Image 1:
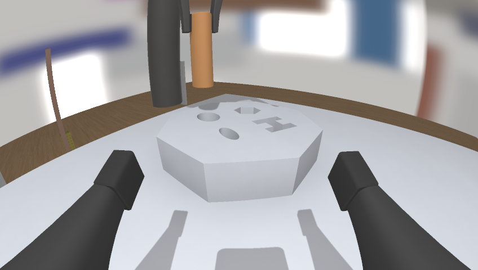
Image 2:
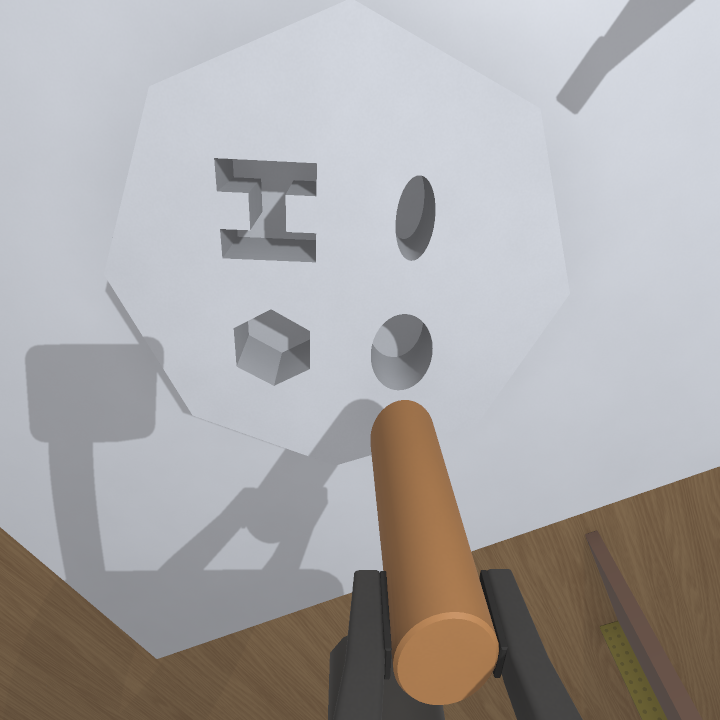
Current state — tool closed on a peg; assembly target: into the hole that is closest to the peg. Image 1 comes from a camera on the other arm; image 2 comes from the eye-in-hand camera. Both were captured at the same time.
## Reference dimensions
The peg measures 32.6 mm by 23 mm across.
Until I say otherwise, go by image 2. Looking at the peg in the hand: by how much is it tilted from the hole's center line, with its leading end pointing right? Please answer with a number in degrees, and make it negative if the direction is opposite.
-1
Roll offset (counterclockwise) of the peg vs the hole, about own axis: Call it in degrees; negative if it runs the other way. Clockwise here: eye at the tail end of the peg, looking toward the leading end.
3
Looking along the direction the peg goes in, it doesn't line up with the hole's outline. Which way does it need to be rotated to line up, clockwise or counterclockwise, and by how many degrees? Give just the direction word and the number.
clockwise 3
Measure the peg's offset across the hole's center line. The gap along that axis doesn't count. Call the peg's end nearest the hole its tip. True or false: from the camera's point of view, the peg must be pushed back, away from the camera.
False
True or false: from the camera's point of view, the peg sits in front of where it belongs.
False
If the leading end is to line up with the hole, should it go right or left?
right
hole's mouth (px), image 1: [208, 116]
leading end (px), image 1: [203, 86]
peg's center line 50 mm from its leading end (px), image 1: [200, 42]
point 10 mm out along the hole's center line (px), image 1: [207, 108]
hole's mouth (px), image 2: [401, 353]
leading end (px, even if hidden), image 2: [402, 437]
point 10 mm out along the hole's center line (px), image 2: [404, 365]
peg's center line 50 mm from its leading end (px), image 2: [423, 545]
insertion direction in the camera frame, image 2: [-0.02, -0.49, 0.87]
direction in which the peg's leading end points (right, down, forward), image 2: [-0.04, -0.48, 0.88]
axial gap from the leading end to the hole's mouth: 32.0 mm
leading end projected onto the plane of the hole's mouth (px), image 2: [394, 390]
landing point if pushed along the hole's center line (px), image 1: [204, 112]
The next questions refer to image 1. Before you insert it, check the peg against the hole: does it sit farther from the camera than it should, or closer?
Farther
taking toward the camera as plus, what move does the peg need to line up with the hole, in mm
+16.6 mm
